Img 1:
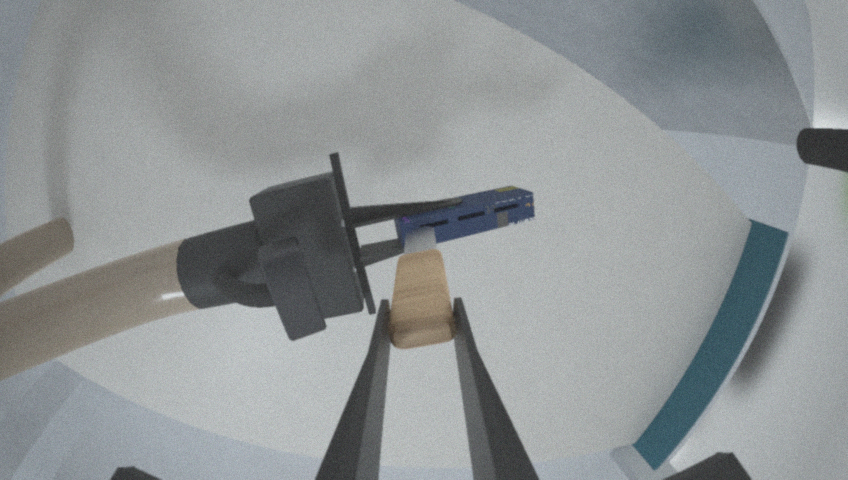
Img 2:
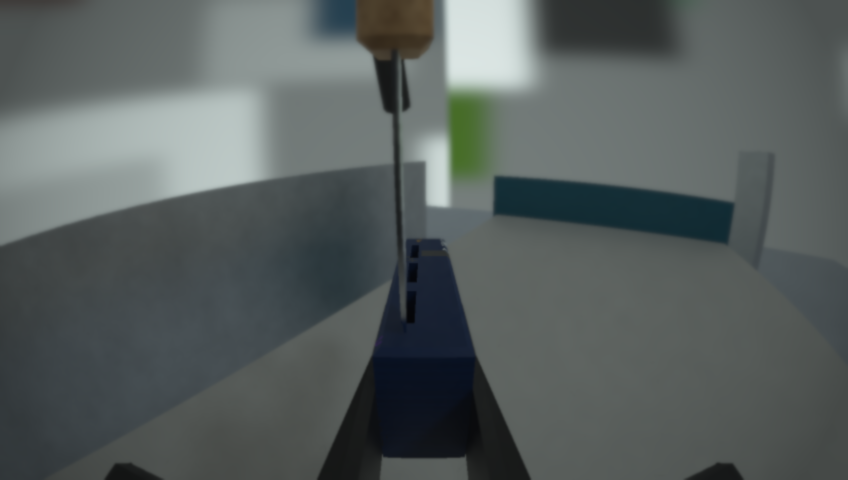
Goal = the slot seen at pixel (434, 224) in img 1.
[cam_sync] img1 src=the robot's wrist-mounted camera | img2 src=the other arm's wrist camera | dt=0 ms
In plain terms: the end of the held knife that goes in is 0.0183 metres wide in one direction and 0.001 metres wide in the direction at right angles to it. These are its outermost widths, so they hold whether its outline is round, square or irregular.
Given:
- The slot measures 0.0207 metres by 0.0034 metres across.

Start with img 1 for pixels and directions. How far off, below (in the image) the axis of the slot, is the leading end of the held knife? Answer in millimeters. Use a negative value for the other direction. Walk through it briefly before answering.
Tip at (419, 227), slot at (434, 224)
Gap along the axis ≈ 1.6 mm
Pushed straight in, it lands at (419, 227)
Its miss has a component of 1.8 px toward the bottom of the picture
Scale that way ≈ 1.42 px/mm
Offset = 1.8 / 1.42 = 1.3 mm
=> 1.3

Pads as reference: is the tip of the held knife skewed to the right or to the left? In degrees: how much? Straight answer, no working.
0°

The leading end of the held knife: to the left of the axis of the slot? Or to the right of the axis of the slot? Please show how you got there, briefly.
Tip at (419, 227), slot at (434, 224)
Gap along the axis ≈ 1.6 mm
Pushed straight in, it lands at (419, 227)
Its miss has a component of 14.8 px to the left
Scale that way ≈ 1.42 px/mm
Offset = 14.8 / 1.42 = 10.4 mm
=> Left

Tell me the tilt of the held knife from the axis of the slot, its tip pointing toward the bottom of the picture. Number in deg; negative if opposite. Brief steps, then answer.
Tip at (419, 227)
50 mm back along its center line: (420, 255)
If it were straight, that would be at (441, 252)
The difference has a component of 2.9 px toward the bottom of the picture
At about 1.77 px/mm, that's 2.9 / 1.77 = 1.6 mm
Its back end leans asin(1.6 / 50) = 2° that way, so its tip points toward the top of the picture
=> -2

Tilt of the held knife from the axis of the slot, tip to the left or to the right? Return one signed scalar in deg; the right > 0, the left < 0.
13

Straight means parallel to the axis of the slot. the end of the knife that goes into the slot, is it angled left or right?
right

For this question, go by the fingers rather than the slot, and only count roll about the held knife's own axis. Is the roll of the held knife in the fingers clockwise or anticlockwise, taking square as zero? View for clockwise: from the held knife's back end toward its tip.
Anticlockwise
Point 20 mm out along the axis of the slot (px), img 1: (442, 232)
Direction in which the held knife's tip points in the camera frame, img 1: [-0.02, -0.33, 0.94]
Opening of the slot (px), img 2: (409, 305)
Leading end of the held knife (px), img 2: (405, 317)
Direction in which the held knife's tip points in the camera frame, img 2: [0.01, 0.90, 0.45]
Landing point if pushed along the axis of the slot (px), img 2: (405, 323)
